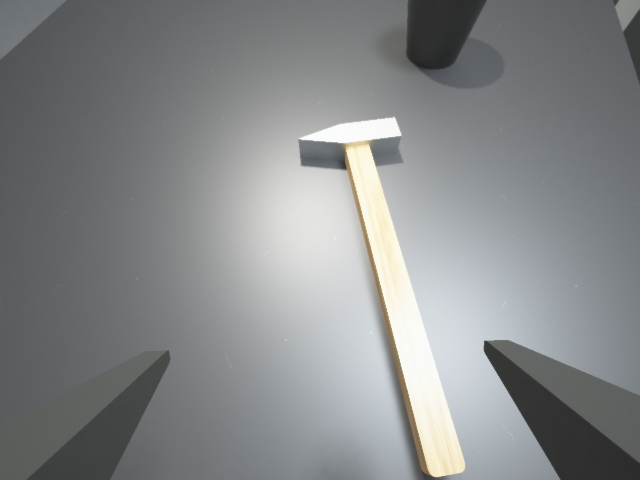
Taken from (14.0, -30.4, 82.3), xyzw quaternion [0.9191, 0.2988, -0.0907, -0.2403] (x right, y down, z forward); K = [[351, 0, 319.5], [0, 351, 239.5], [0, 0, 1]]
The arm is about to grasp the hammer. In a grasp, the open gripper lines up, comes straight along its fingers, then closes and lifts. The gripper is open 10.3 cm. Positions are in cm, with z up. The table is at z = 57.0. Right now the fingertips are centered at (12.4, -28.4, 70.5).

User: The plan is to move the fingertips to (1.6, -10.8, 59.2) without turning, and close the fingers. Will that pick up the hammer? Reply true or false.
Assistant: false

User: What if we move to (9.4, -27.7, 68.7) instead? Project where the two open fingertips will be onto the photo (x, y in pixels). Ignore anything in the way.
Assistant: (149, 304) and (402, 296)

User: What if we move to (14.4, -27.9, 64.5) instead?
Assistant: (257, 399) and (479, 392)

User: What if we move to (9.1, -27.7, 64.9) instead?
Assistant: (179, 325) and (383, 318)

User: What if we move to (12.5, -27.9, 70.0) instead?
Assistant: (187, 346) and (486, 336)
